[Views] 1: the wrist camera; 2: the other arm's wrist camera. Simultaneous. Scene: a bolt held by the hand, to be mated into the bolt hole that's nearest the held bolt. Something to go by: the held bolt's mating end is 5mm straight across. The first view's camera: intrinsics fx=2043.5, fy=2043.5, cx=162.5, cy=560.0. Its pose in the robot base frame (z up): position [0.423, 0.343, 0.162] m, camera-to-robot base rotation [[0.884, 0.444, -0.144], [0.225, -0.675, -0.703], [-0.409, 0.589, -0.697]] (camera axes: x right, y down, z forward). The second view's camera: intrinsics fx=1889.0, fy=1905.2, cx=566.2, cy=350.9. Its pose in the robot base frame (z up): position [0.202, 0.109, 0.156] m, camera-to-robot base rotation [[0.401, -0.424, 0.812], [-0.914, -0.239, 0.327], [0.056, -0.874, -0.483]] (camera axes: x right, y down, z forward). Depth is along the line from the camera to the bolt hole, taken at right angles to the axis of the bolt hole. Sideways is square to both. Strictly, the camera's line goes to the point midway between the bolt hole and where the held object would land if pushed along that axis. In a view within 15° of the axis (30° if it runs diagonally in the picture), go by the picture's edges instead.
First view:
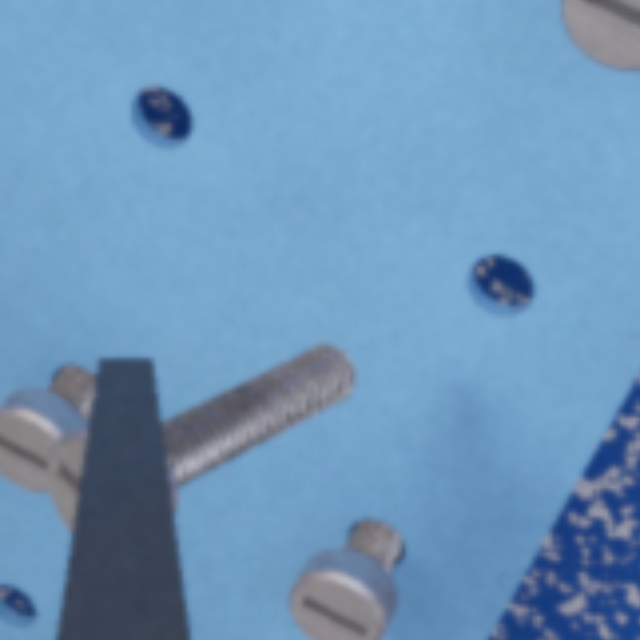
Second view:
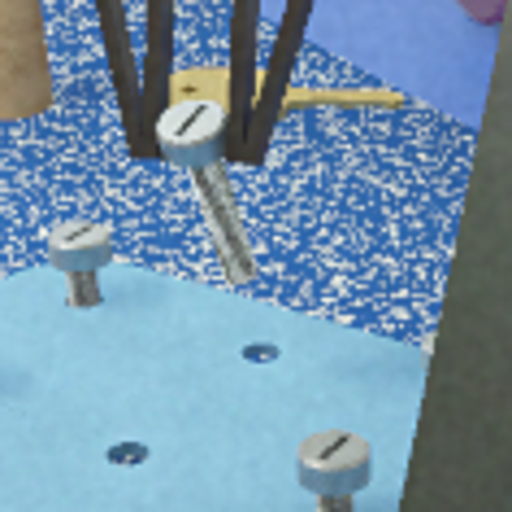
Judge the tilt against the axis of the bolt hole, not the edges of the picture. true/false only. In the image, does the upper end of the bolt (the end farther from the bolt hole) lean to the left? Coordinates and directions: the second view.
true
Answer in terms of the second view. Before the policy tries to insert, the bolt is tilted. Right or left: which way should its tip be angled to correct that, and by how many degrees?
Left, 12 degrees
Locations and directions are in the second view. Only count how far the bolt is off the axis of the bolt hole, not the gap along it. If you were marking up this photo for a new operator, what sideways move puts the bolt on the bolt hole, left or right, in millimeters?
Right, 2.5 mm
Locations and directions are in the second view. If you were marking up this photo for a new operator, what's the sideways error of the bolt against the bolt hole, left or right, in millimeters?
Left, 2.5 mm
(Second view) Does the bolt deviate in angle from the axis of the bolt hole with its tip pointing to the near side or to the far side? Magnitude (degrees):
16° to the far side
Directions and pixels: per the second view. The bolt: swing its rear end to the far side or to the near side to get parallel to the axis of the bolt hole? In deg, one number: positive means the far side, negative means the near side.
+16
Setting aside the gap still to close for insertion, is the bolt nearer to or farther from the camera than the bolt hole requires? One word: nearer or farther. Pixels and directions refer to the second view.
nearer
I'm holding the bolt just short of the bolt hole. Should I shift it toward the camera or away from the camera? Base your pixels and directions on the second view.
I should shift it away from the camera.
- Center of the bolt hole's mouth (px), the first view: (500,286)
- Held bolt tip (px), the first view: (333,371)
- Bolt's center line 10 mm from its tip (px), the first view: (251,413)
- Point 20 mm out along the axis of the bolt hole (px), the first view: (424,413)
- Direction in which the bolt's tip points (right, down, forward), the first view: [0.68, -0.38, 0.63]
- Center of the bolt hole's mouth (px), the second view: (261,352)
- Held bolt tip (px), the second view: (241,273)
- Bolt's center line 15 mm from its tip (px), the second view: (215,194)
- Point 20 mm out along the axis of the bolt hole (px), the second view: (258,230)
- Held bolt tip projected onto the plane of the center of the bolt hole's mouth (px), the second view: (244,380)
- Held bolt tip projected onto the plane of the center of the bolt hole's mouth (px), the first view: (404,265)
